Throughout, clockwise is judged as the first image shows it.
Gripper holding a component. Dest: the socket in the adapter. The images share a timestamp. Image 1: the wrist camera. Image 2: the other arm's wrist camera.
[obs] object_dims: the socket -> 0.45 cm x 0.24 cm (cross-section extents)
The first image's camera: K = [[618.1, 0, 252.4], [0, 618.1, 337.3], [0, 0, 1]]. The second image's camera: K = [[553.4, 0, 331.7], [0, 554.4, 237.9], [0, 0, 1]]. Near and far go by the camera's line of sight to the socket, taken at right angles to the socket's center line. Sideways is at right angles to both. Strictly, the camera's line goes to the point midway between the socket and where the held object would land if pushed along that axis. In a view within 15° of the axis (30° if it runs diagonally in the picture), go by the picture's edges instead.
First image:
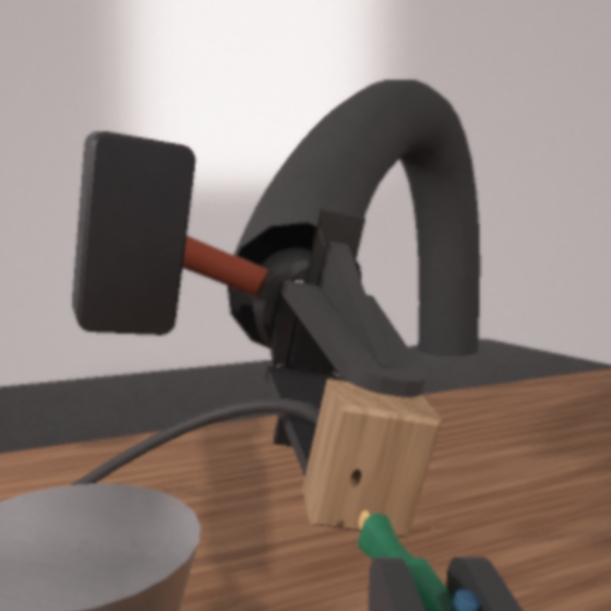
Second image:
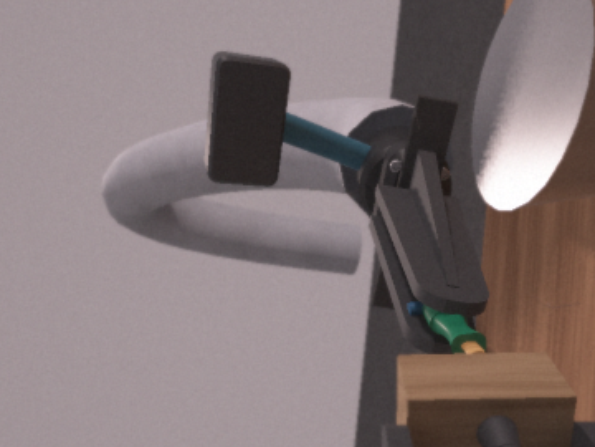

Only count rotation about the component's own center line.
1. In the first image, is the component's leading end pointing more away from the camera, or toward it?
away
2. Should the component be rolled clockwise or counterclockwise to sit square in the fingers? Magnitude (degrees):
15° counterclockwise
